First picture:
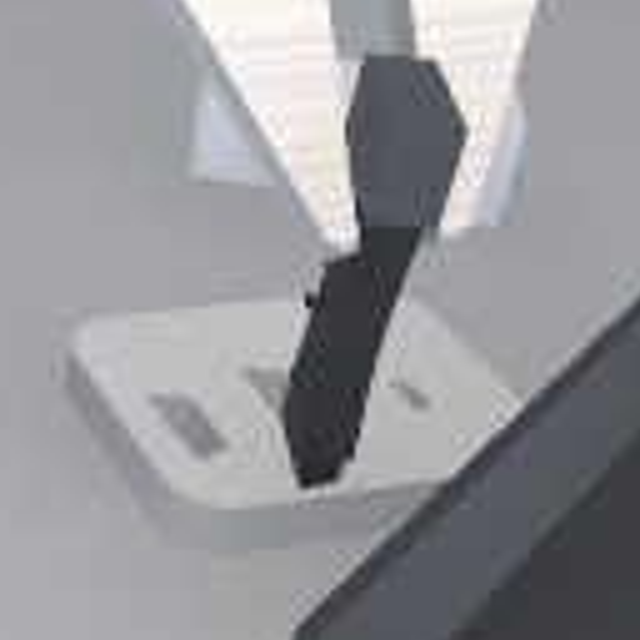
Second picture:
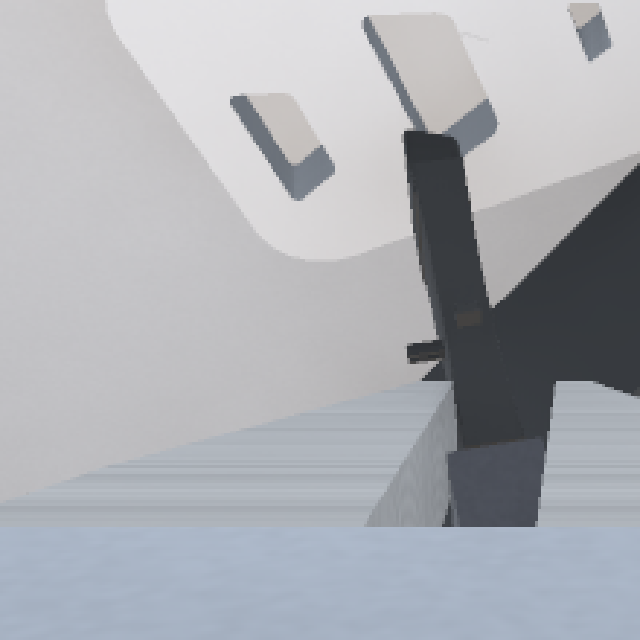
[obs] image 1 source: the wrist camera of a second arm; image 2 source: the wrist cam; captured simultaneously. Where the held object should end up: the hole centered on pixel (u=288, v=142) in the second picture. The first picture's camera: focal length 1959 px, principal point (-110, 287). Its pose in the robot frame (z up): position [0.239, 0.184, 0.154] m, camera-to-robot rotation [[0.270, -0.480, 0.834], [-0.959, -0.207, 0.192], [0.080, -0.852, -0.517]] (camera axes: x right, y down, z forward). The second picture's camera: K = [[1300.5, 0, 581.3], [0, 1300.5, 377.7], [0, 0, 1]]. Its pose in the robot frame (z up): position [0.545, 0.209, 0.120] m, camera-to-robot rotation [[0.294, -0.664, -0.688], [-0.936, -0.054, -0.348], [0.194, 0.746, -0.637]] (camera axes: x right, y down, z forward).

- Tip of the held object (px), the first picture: (309, 452)
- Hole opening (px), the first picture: (189, 424)
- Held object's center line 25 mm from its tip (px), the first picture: (354, 298)
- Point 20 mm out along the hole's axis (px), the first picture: (214, 295)
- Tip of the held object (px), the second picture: (433, 174)
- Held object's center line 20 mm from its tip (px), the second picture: (461, 314)
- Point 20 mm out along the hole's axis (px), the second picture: (298, 274)
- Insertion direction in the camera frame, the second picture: [-0.19, -0.75, 0.64]
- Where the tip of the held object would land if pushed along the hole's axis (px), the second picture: (432, 170)
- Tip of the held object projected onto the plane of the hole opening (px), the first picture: (308, 457)
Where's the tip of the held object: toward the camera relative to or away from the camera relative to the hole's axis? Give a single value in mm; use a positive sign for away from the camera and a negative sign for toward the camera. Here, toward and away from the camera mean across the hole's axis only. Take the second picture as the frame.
6
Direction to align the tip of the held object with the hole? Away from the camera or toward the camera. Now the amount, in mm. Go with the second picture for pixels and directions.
6 mm toward
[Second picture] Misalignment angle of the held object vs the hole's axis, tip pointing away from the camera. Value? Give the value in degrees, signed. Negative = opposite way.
-5
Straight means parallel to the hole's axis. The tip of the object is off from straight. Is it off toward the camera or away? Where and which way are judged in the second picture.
toward
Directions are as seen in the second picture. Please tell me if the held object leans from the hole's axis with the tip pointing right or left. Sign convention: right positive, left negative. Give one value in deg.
-1
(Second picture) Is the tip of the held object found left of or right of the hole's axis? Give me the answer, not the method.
Right
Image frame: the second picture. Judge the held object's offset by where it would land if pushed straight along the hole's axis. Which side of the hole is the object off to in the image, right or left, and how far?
Right, 15 mm
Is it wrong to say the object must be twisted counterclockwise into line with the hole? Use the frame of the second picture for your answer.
No
